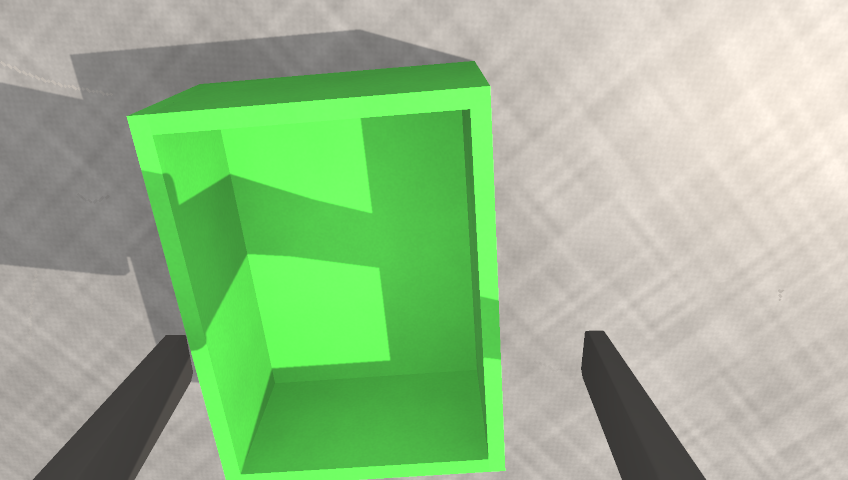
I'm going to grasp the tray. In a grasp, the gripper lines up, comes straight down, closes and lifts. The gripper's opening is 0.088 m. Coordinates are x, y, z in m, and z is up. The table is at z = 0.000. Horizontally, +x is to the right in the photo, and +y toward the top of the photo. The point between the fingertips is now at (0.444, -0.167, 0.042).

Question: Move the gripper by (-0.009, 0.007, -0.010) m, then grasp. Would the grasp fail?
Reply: No
